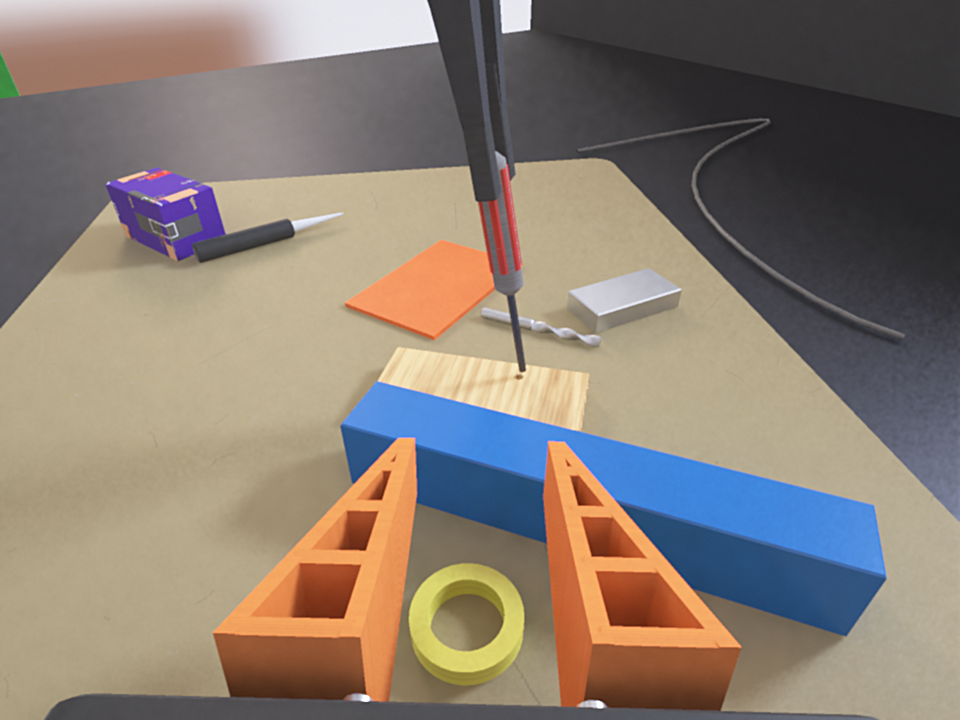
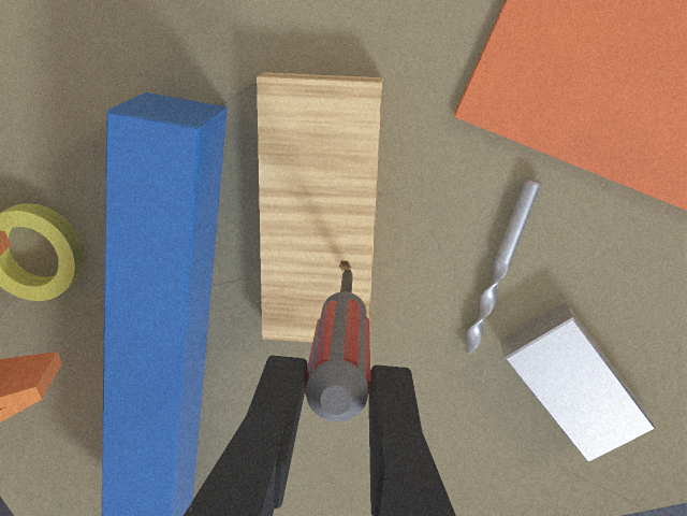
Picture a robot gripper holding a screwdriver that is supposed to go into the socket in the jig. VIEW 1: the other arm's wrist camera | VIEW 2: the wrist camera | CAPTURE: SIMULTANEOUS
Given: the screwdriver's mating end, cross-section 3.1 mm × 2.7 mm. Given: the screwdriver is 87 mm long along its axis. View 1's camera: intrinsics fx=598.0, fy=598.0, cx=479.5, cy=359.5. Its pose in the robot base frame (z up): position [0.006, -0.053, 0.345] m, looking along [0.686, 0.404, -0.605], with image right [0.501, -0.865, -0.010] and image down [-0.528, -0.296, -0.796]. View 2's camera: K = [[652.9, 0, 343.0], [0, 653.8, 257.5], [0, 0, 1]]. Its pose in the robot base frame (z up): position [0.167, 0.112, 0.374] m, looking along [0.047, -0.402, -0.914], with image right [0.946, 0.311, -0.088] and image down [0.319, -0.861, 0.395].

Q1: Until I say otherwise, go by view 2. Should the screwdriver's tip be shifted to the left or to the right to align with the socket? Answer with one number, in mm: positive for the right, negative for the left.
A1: -1
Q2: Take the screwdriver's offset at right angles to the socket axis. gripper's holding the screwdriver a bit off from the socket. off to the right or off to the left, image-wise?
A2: to the right
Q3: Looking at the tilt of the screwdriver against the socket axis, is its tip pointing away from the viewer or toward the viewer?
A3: Away
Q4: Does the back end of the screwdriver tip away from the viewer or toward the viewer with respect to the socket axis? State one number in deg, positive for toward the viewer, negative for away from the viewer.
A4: +11
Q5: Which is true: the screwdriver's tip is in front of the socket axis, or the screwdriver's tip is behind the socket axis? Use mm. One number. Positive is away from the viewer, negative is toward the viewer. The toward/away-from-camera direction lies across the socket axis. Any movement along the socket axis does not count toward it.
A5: +1
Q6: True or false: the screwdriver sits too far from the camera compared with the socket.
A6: True
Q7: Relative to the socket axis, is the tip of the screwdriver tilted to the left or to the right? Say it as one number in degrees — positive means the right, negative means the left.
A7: -1
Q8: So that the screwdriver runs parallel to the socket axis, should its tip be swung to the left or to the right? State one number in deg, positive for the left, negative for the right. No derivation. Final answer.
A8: -1
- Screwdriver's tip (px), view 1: x=522, y=371
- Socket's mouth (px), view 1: x=518, y=376
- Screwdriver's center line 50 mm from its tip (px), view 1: x=504, y=256
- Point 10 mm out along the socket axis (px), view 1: x=519, y=356
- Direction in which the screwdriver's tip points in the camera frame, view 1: [0.17, 0.84, 0.52]
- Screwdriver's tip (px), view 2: x=347, y=273
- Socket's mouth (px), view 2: x=344, y=266
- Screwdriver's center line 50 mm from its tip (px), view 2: x=342, y=329
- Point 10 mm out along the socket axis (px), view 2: x=341, y=280
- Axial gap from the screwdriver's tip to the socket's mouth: 2 mm
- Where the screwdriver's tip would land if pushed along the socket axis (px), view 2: x=348, y=270
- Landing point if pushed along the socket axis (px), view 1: x=522, y=375
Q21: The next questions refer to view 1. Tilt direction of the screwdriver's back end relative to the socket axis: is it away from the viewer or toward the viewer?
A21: Away
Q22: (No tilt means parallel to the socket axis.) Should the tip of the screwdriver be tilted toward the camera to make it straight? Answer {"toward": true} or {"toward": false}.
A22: {"toward": false}
